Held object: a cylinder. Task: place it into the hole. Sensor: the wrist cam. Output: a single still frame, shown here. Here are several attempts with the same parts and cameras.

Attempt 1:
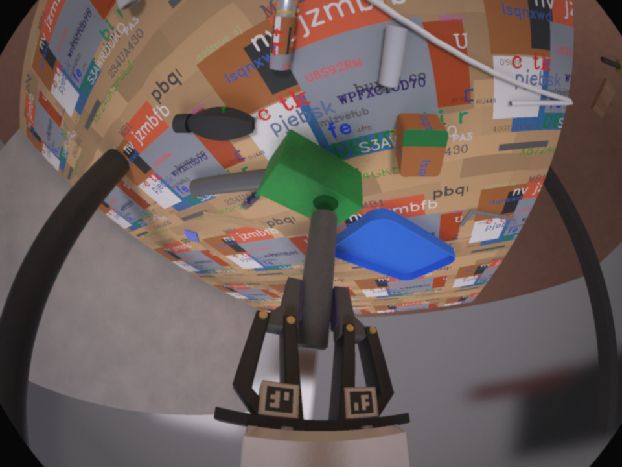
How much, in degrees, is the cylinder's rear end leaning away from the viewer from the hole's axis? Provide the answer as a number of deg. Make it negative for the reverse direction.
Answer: 0

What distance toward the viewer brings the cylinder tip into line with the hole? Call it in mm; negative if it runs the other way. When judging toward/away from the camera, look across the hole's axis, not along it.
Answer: 0.0

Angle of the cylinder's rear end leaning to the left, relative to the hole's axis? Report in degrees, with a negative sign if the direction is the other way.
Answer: 0

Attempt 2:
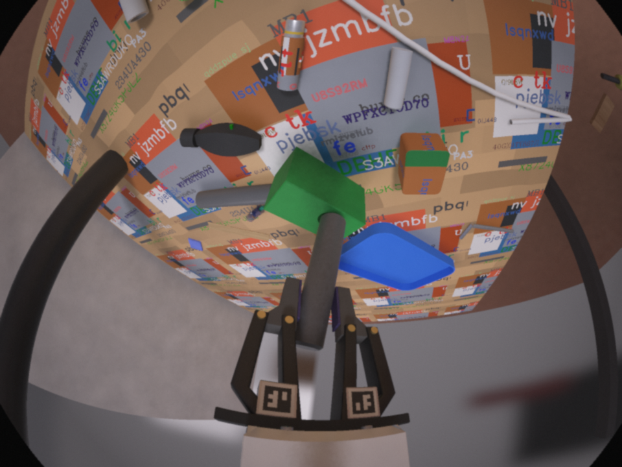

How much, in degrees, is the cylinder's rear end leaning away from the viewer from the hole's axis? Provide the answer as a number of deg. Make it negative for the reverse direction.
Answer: -2

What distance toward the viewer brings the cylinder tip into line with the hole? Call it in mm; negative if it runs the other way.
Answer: -9.5

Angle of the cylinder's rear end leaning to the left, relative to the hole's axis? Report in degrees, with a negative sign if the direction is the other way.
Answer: 5

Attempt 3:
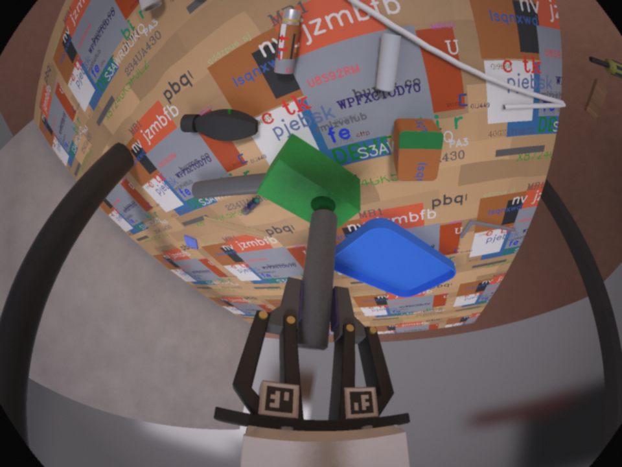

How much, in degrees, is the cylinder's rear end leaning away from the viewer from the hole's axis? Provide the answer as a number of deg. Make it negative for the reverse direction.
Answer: 6

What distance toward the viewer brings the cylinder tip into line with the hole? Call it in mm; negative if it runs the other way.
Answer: -1.0

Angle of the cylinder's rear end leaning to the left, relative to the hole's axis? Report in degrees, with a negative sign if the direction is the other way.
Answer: -3

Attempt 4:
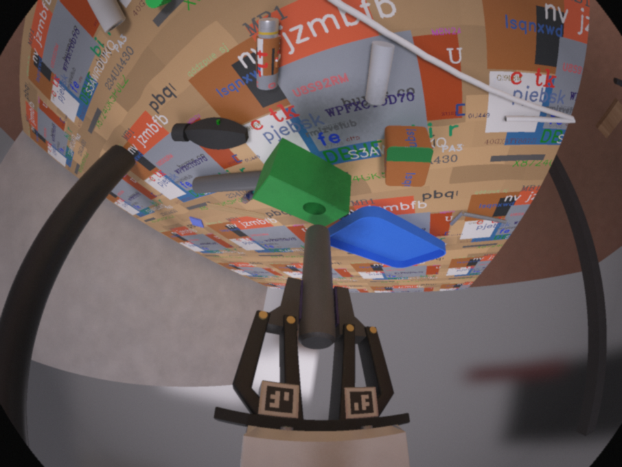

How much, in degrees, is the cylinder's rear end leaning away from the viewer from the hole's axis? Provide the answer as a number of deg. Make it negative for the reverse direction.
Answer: -28

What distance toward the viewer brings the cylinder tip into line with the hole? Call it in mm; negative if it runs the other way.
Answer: 0.9

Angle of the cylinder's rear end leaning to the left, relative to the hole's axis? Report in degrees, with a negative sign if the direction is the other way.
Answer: -4

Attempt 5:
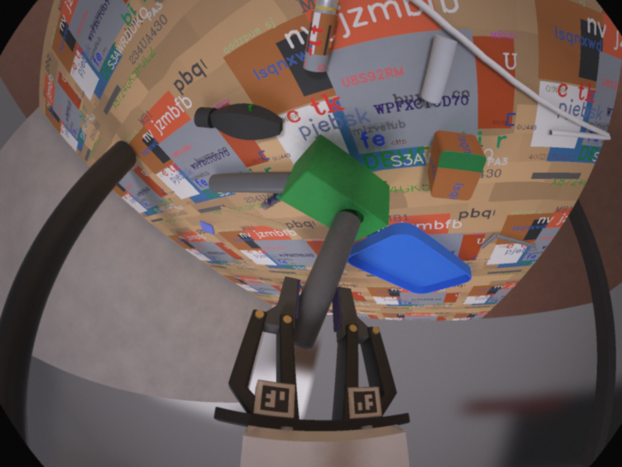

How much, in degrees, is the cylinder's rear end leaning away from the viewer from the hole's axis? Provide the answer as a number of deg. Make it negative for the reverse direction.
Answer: 2

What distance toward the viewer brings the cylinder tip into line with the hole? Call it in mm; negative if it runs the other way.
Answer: -1.8

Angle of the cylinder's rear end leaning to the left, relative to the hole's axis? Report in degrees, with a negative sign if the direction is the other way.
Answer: 10
